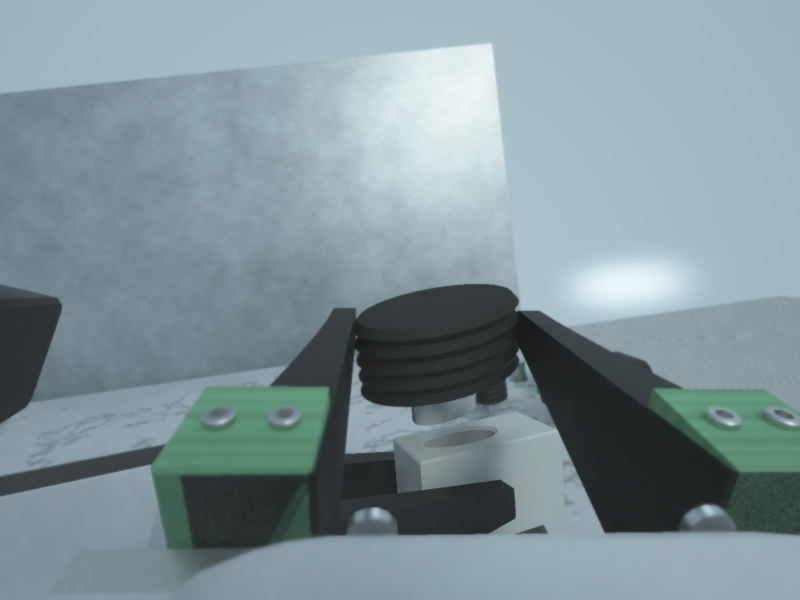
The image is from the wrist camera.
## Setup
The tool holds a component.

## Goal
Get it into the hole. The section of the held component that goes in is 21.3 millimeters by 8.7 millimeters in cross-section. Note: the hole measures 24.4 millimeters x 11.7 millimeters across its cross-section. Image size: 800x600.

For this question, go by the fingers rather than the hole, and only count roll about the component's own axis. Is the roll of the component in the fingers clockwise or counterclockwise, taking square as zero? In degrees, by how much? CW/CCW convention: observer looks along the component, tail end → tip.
counterclockwise, 19°
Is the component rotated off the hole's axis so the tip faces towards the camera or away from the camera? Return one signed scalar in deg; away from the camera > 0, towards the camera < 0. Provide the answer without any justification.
17
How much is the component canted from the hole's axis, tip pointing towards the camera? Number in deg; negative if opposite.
-17
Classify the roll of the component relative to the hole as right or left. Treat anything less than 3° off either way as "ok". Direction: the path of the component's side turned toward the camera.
ok
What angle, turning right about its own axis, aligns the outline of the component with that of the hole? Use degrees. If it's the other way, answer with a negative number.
1
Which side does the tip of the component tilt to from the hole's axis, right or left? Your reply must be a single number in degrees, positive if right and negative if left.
0
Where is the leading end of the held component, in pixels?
(445, 413)
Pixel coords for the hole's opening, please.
(459, 435)
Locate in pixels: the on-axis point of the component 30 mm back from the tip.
(438, 323)
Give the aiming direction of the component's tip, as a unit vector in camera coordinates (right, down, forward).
[0.10, 0.94, 0.34]
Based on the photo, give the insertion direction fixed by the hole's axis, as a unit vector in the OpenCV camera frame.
[0.08, 1.00, 0.05]
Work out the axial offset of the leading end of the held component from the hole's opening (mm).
8.0 mm
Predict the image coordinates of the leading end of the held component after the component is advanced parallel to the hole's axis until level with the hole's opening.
(446, 439)
